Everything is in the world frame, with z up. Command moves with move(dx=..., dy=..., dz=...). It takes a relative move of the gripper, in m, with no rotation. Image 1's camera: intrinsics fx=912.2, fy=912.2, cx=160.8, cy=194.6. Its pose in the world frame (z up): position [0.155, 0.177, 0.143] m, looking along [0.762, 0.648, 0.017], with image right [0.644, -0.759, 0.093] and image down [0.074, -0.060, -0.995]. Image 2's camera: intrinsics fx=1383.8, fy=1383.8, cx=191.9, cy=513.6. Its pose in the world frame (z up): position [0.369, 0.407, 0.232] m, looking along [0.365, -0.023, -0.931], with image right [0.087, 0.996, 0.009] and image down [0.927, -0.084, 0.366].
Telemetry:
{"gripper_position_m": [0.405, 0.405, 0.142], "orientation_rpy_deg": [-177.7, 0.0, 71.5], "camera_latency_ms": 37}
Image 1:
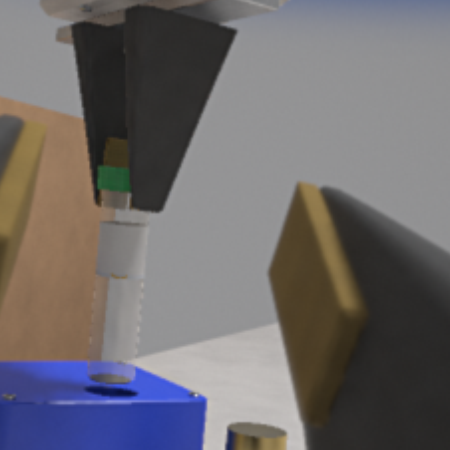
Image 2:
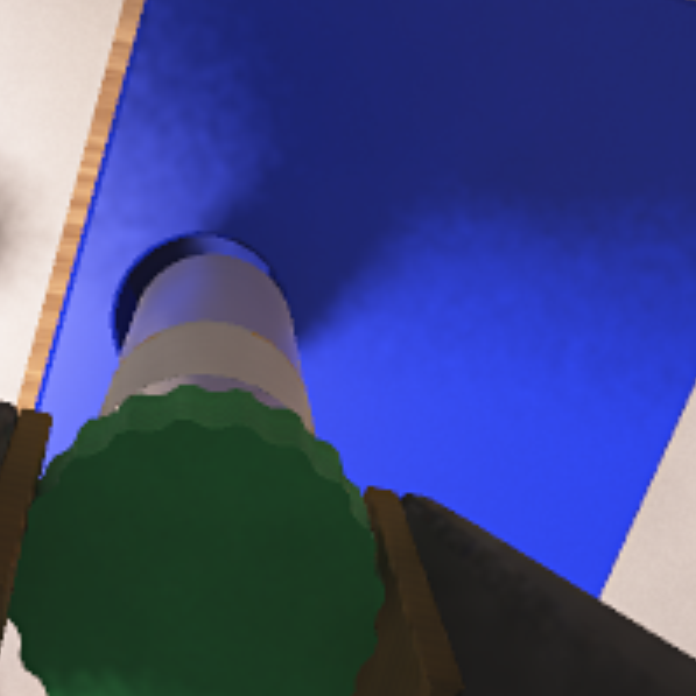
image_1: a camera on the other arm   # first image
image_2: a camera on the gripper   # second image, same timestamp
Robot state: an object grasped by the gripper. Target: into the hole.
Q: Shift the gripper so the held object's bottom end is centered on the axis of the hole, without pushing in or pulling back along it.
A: move(dx=0.000, dy=-0.001, dz=0.000)

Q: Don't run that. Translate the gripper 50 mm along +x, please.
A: move(dx=0.050, dy=0.000, dz=0.000)

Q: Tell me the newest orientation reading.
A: [-177.7, 0.0, 71.5]
